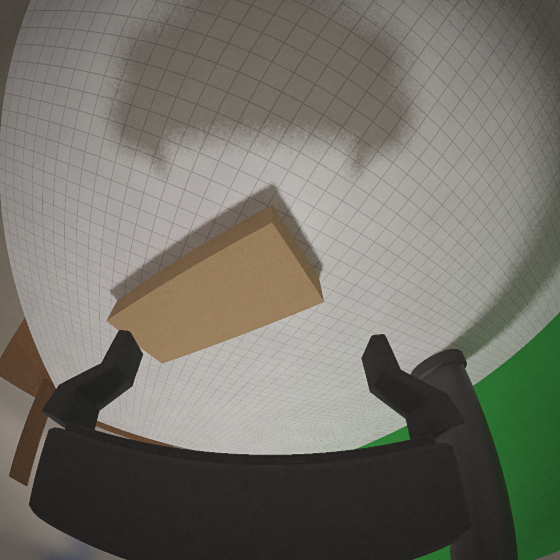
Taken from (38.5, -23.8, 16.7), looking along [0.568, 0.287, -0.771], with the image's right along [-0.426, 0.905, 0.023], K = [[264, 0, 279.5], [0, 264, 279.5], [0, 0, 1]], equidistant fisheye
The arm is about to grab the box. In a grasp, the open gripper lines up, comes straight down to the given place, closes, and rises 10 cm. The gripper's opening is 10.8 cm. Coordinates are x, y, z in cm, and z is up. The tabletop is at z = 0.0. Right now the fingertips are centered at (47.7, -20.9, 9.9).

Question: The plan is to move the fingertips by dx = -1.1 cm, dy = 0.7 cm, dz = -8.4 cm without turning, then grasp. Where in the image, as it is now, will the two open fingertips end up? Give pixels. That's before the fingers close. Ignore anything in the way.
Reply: (193, 238) and (351, 239)

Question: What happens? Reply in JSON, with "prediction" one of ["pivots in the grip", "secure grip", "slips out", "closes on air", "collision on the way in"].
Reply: {"prediction": "slips out"}

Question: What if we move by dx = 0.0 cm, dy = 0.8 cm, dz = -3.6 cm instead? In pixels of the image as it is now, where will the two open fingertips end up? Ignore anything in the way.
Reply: (171, 298) and (361, 299)

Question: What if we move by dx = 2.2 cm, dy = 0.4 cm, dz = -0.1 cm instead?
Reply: (145, 364) and (345, 370)

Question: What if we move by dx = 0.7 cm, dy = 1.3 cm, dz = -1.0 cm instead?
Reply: (165, 343) and (371, 344)

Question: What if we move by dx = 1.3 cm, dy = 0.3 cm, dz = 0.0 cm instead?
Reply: (143, 358) and (355, 363)

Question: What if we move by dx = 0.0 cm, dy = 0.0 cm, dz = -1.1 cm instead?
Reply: (144, 326) and (360, 329)

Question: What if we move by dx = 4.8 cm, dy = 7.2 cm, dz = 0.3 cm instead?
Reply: (244, 415) and (398, 405)

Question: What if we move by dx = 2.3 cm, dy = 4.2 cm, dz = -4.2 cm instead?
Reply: (218, 330) and (377, 329)

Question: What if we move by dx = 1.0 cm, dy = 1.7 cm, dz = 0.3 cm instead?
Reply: (166, 368) and (378, 368)
